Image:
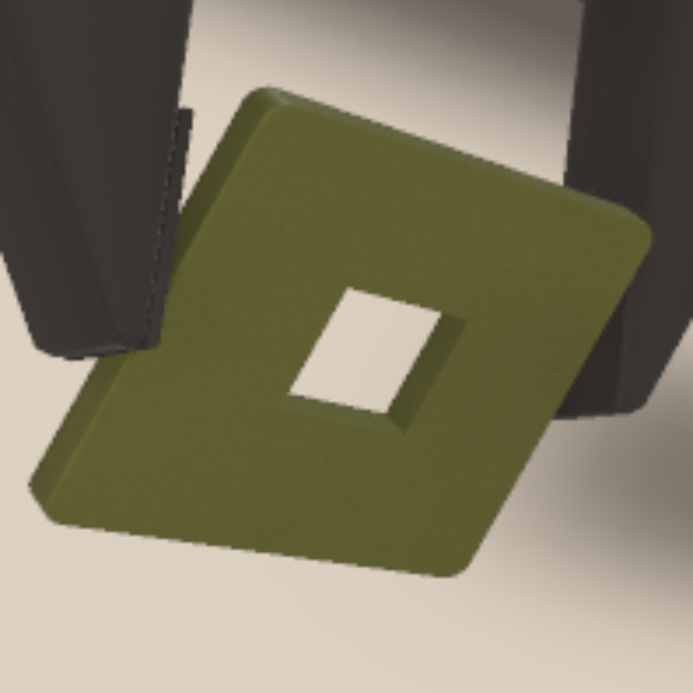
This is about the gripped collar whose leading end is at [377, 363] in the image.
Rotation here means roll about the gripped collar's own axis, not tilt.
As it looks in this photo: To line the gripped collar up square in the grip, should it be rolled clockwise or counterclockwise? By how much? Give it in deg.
counterclockwise, 6 deg
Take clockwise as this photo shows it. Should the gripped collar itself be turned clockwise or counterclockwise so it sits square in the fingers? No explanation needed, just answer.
counterclockwise
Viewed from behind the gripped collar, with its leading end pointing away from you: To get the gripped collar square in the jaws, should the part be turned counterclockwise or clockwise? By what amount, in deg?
clockwise, 6 deg
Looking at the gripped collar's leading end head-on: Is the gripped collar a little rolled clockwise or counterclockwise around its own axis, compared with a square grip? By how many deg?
clockwise, 6 deg
